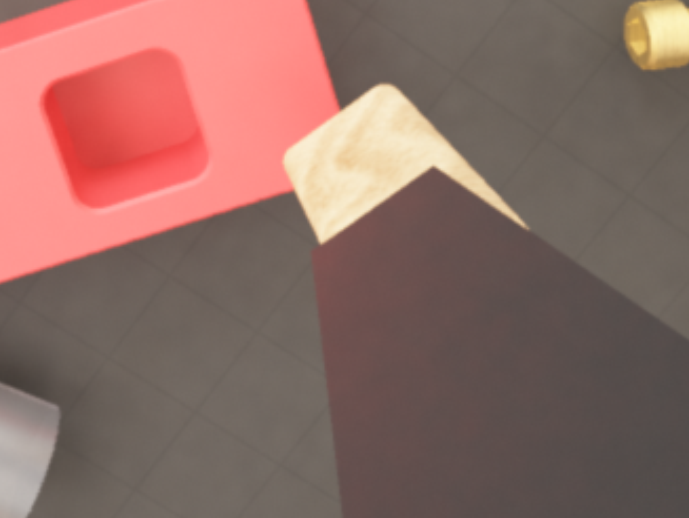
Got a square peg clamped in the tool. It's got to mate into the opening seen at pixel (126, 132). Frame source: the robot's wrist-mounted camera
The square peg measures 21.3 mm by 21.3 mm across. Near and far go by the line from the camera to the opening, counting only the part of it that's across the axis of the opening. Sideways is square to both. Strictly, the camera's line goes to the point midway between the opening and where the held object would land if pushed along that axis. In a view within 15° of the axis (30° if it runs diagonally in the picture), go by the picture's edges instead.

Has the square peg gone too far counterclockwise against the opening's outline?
Yes
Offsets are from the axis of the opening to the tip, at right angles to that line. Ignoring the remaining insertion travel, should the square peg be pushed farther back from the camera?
No.
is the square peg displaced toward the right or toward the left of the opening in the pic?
toward the right
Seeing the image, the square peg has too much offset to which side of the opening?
The right
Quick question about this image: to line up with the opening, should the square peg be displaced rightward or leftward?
It should be displaced leftward.
